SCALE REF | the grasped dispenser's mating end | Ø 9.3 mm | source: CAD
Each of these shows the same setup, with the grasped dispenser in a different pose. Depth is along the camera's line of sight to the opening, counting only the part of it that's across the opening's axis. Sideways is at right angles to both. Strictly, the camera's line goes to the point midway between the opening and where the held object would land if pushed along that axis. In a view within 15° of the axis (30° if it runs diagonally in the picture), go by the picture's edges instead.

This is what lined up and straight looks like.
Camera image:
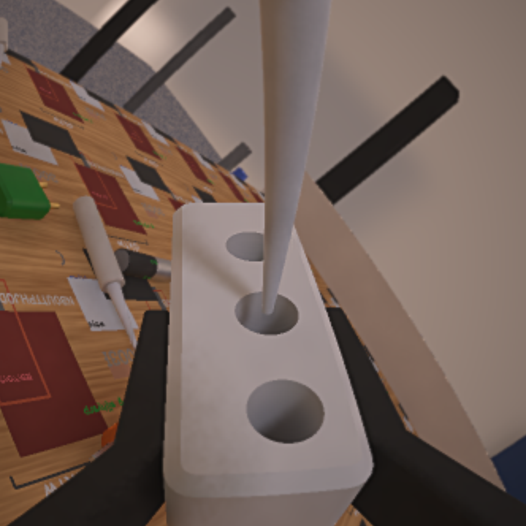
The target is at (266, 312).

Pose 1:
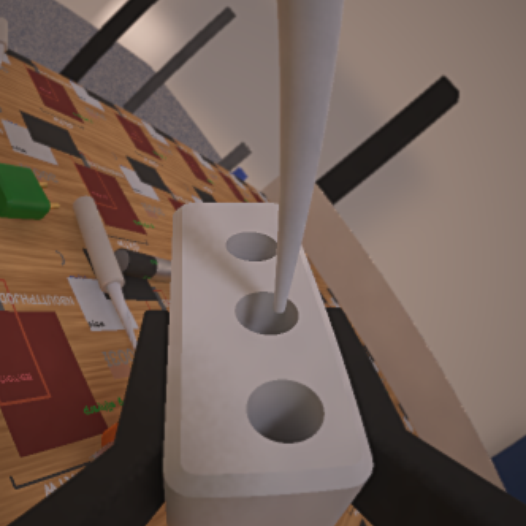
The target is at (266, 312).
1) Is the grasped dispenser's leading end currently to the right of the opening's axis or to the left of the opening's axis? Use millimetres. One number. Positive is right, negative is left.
+1.8
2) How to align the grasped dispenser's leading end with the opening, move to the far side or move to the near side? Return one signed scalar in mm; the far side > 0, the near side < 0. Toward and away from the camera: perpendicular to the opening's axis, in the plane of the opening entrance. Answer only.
+0.3
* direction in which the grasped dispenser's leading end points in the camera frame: [0.02, 0.86, 0.51]

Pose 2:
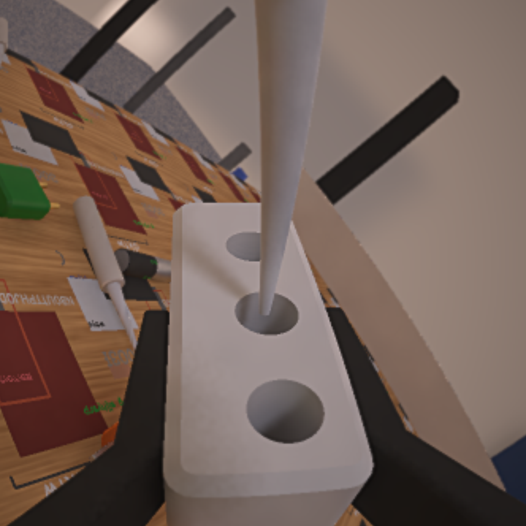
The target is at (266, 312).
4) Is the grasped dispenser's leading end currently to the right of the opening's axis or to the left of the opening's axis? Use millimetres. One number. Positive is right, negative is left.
-0.4
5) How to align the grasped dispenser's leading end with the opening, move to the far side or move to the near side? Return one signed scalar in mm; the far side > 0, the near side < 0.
+0.2
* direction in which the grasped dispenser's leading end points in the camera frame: [0.04, 0.82, 0.58]

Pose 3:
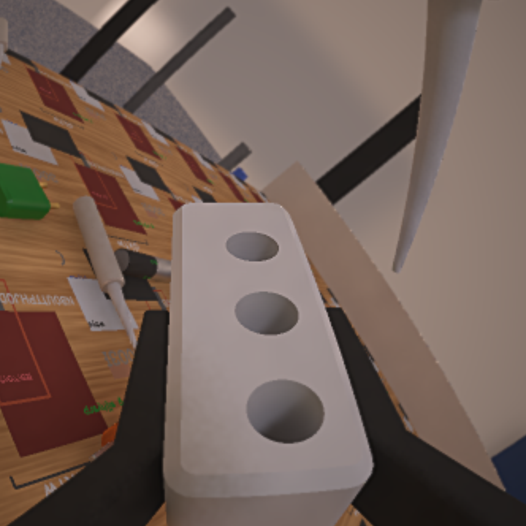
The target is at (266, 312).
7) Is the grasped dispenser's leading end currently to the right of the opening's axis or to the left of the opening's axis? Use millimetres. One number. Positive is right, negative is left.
+20.7
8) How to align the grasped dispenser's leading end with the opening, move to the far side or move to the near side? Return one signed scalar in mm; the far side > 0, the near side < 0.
-21.2
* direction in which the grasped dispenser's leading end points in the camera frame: [0.00, 0.84, 0.54]
